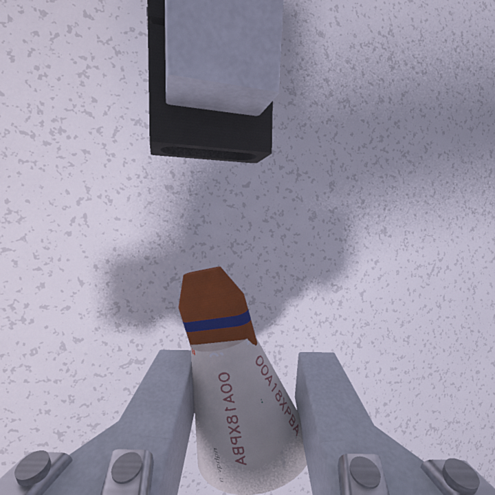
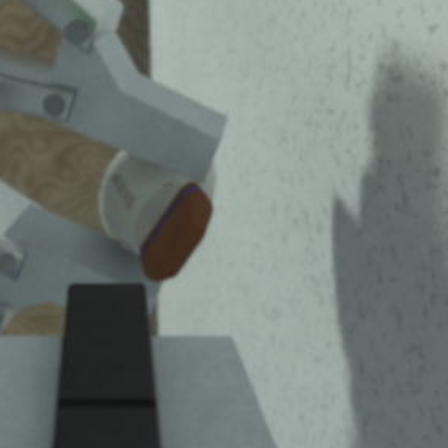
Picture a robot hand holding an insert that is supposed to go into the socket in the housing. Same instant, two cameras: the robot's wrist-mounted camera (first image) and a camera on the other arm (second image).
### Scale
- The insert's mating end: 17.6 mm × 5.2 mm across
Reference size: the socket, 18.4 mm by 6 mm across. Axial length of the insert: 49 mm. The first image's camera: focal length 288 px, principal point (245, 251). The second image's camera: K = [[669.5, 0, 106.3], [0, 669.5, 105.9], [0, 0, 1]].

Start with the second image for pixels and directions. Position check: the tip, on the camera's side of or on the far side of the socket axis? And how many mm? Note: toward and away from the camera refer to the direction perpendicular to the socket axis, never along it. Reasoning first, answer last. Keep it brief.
The second image: tip at (183, 251), socket at (106, 356)
The first image: tip at (201, 270), socket at (210, 154)
Let g be the gap along the axis, d the offset away from the second image's camera, and s the offset to the right in the second image
s ≈ 12.3 mm
In the second image it looks 15.9 mm out along the axis: 0.65 g - 0.75 d + 0.08 s = 15.9
In the first image it looks 26.7 mm out along the axis: 0.97 g + 0.07 d + 0.23 s = 26.7
Solving: g = 24.5 mm, d = 1.4 mm
Final answer: 1.4 mm to the far side
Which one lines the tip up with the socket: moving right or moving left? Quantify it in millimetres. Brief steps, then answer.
Tip at (183, 251), socket at (106, 356)
Gap along the axis ≈ 24.4 mm
Pushed straight in, it lands at (203, 357)
Its miss has a component of 96.6 px right
Scale that way ≈ 7.87 px/mm
Offset = 96.6 / 7.87 = 12.3 mm
Final answer: 12.3 mm left
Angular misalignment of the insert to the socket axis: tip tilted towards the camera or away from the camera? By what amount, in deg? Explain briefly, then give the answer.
Tip at (183, 251)
30 mm back along its center line: (165, 209)
If it were straight, that would be at (167, 170)
The difference has a component of 35.7 px away from the camera
At about 4.36 px/mm, that's 35.7 / 4.36 = 8.2 mm
Its tail end leans asin(8.2 / 30) = 16° that way, so its tip points towards the camera
Final answer: 16 deg towards
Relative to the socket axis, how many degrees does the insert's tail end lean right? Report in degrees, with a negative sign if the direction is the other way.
-2
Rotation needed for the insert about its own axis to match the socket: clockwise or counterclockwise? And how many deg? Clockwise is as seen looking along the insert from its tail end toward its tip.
34 deg clockwise
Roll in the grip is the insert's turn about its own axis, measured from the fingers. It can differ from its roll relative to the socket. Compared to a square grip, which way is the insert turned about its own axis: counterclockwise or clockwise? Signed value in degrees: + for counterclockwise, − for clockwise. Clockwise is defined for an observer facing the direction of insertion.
16
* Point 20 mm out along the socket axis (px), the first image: (210, 257)
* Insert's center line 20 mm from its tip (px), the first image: (223, 346)
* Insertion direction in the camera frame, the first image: [0.01, -1.00, -0.08]
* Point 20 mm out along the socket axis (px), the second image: (106, 266)
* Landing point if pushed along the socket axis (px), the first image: (201, 166)
